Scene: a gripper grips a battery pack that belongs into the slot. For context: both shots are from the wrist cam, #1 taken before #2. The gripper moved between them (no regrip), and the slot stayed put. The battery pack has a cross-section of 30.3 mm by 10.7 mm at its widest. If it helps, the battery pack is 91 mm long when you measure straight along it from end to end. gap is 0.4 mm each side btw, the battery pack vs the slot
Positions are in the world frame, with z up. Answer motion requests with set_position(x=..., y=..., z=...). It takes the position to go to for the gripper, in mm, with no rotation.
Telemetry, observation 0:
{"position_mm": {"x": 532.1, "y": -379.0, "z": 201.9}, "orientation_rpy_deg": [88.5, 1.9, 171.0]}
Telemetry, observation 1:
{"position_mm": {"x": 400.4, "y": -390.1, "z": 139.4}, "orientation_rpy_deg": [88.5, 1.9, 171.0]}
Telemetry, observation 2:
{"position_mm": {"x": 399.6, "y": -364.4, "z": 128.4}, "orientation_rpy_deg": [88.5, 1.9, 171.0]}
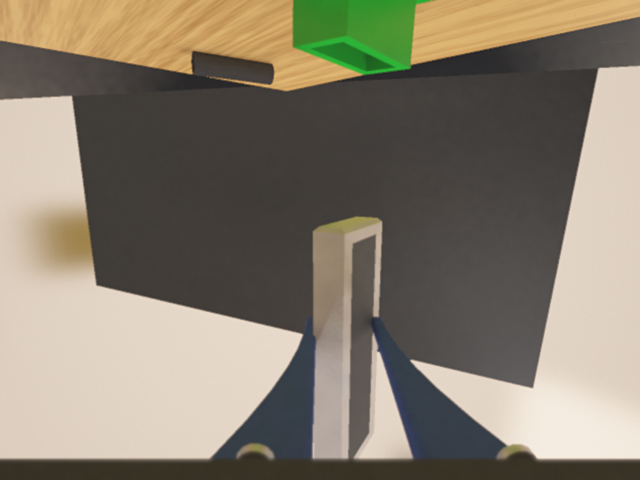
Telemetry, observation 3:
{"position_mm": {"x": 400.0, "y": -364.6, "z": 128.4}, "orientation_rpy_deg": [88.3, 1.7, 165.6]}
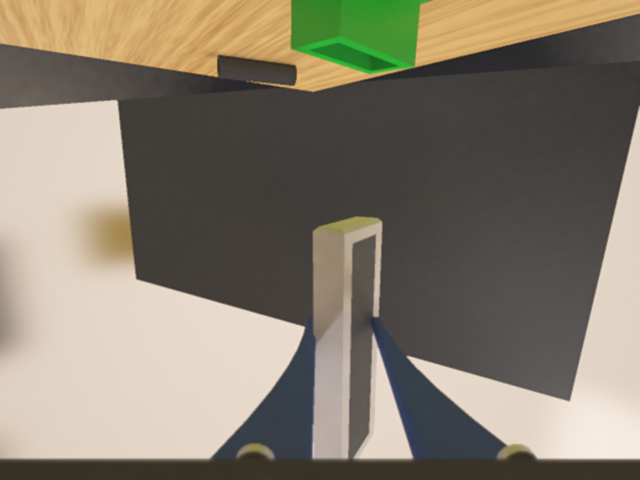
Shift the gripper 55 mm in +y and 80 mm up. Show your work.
Now at {"x": 400.0, "y": -364.6, "z": 128.4}
Move by {"x": 0.0, "y": 55.0, "z": 80.0}
x: 400.0 + 0.0 = 400.0
y: -364.6 + 55.0 = -309.6
z: 128.4 + 80.0 = 208.4
Answer: set_position(x=400.0, y=-309.6, z=208.4)

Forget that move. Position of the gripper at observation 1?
{"x": 400.4, "y": -390.1, "z": 139.4}
